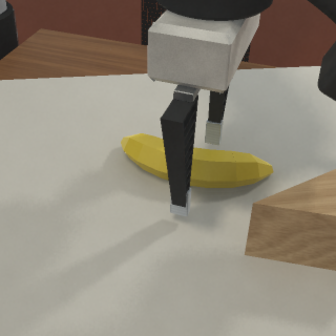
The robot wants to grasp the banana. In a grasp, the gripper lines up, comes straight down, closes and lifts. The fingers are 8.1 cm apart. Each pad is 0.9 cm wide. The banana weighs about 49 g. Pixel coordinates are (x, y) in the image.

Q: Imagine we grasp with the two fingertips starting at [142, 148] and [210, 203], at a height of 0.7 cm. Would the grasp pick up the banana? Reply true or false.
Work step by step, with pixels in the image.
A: Way in: a finger hits the banana at [136, 135].
Answer: false
